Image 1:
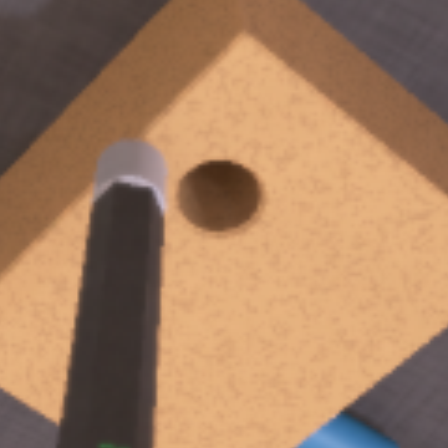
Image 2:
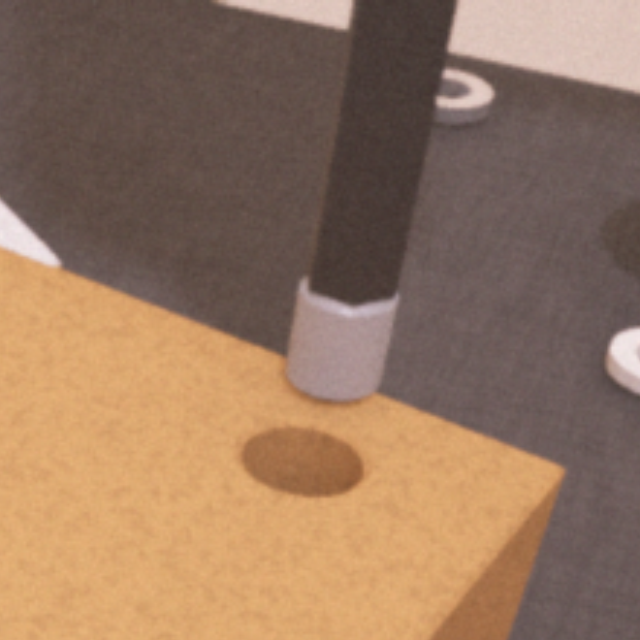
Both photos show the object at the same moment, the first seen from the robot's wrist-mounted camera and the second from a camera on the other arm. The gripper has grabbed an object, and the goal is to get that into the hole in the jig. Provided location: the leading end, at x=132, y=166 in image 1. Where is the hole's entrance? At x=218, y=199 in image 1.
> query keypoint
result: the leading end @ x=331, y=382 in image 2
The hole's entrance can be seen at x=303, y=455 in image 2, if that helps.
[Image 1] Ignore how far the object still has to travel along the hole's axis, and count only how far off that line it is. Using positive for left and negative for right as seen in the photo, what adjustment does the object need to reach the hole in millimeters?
-13.2 mm
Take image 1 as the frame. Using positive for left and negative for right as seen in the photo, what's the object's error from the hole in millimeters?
+13.2 mm
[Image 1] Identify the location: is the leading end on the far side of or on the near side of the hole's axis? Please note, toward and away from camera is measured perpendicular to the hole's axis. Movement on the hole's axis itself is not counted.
Near side
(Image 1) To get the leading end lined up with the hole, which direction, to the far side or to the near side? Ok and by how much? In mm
Far side, 6.9 mm
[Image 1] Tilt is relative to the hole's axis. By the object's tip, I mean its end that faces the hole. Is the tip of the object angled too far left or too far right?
Too far right
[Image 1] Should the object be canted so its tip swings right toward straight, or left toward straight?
Left
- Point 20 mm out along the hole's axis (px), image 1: x=226, y=275
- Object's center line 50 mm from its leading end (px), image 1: x=111, y=386
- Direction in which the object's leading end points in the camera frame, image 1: [0.05, -0.49, 0.87]
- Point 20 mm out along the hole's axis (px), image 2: x=337, y=292
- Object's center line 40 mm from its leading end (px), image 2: x=399, y=28
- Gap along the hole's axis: 0.3 mm
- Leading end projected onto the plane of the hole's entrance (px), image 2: x=330, y=385
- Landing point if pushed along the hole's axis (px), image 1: x=132, y=165
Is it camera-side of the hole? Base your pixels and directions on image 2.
No.
